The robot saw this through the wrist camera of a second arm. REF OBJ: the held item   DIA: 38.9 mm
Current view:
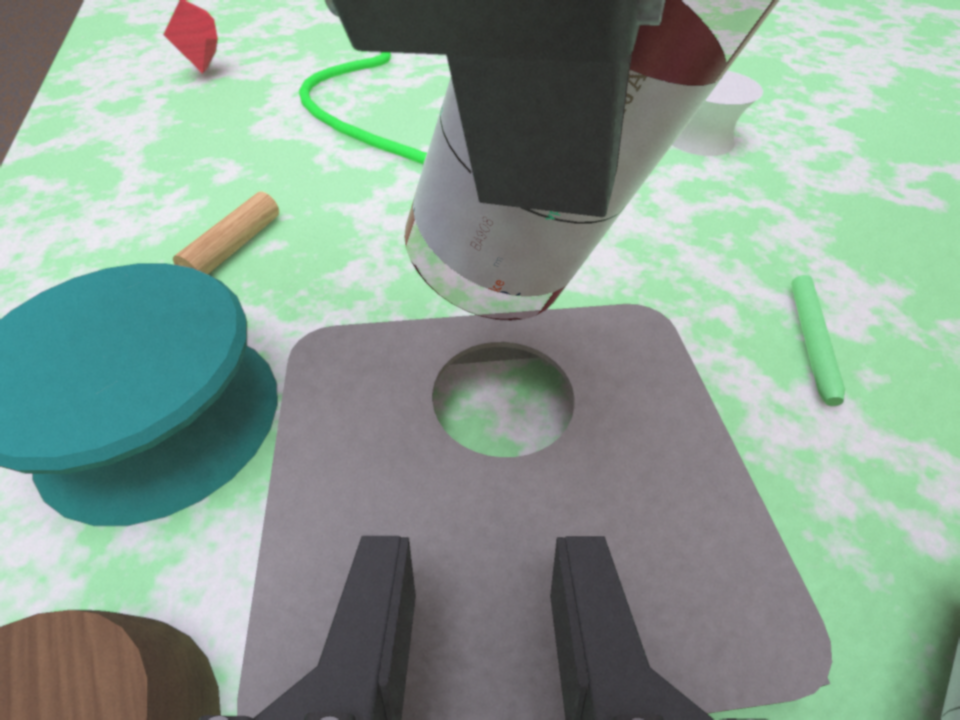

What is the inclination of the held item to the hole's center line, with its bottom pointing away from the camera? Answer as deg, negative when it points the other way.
+6

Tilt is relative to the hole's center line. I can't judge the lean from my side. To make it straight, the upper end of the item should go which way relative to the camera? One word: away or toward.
away

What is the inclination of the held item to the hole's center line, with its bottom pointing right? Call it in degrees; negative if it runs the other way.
-19

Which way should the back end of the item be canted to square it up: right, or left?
It should be canted left.

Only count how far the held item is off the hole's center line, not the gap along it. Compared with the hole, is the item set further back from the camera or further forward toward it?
Further back

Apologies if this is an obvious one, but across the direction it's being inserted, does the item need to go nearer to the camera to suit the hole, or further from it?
nearer

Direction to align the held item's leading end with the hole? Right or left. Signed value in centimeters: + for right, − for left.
+0.71

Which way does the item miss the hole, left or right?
left
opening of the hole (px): (503, 394)
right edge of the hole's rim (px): (574, 398)
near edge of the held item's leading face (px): (476, 314)
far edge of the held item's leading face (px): (490, 208)
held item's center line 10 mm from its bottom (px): (499, 226)
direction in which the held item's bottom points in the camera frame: [-0.33, 0.51, 0.80]
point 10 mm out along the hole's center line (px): (505, 373)
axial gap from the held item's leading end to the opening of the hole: 4.61 cm
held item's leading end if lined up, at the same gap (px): (513, 273)
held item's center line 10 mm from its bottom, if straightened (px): (485, 220)
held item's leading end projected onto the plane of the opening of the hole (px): (480, 378)
